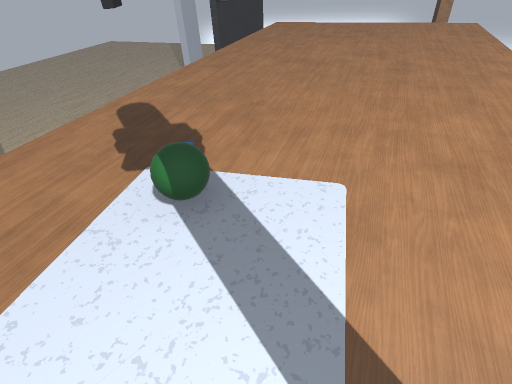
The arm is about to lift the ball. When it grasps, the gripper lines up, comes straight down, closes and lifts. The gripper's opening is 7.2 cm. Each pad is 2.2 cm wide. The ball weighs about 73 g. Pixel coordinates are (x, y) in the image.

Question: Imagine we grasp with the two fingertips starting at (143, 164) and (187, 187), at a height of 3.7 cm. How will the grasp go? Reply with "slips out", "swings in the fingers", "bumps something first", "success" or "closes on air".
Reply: success
